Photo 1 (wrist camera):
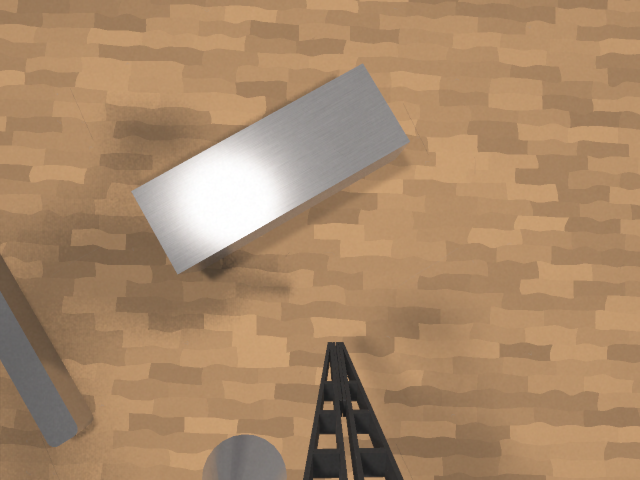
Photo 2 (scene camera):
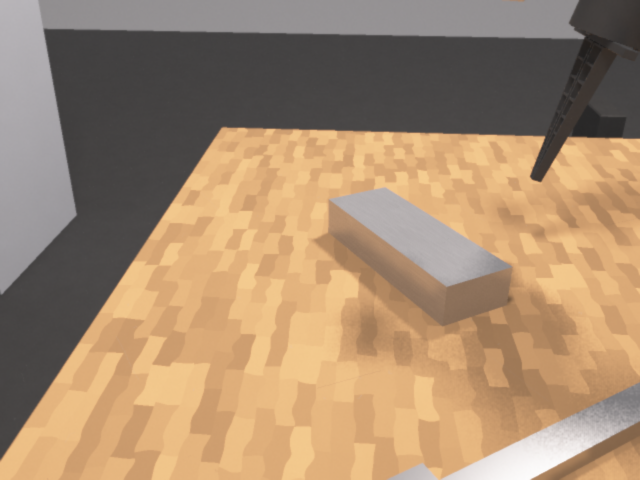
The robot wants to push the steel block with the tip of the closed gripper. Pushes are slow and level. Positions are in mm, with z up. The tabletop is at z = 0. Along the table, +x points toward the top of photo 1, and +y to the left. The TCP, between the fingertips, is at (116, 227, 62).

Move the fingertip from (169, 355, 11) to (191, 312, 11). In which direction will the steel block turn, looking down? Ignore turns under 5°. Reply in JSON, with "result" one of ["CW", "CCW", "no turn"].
{"result": "no turn"}
